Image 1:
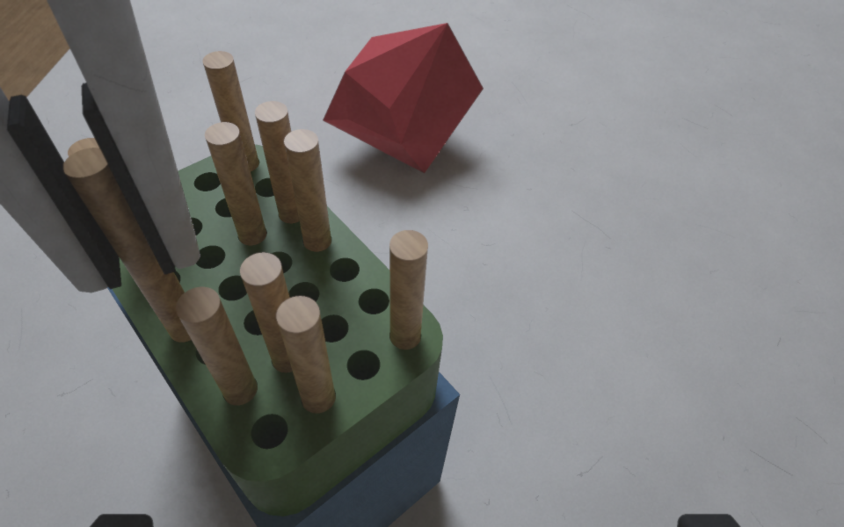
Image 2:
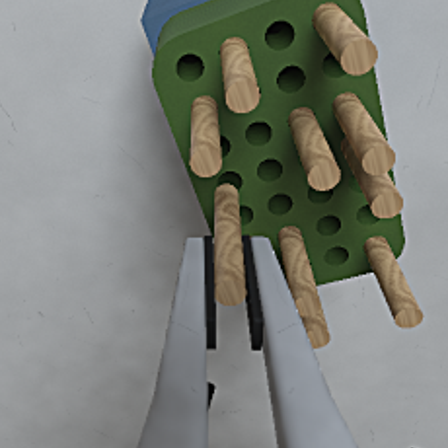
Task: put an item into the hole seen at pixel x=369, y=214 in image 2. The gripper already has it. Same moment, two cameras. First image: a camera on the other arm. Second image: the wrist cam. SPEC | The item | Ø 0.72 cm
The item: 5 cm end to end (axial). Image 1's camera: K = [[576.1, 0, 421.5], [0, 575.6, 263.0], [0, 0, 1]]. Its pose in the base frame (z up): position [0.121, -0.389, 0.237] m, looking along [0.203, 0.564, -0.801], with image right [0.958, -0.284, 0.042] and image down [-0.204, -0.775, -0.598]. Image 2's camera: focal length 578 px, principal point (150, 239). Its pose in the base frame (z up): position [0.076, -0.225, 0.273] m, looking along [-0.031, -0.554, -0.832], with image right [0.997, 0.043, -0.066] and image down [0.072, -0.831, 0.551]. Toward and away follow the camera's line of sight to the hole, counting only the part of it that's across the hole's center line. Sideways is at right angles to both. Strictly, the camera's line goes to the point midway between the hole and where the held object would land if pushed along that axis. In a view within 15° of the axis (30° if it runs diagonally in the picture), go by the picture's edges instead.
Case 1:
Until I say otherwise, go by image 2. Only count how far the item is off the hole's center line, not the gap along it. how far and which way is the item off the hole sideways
38 mm left
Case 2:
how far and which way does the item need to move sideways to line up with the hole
38 mm right
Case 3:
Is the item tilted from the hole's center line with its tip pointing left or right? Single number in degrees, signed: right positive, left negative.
1
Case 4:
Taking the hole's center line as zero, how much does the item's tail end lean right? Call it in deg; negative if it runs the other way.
-1
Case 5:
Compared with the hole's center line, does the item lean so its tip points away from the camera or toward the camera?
away
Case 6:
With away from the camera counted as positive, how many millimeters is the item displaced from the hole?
-21 mm
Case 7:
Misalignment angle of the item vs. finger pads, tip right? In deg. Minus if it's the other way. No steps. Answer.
2
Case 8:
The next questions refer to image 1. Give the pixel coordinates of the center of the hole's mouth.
(373, 301)
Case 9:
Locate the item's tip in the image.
(185, 328)
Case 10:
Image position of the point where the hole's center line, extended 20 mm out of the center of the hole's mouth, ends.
(371, 250)
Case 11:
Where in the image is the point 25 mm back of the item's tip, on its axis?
(145, 260)
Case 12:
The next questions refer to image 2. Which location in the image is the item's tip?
(226, 194)
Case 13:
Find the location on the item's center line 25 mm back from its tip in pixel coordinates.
(227, 236)
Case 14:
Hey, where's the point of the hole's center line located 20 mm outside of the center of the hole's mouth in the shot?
(387, 252)
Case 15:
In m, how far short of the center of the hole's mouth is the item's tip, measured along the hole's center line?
0.000 m
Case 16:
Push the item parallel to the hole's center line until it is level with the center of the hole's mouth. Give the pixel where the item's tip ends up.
(226, 194)
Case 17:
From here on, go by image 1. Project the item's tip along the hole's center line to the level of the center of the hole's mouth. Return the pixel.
(186, 329)
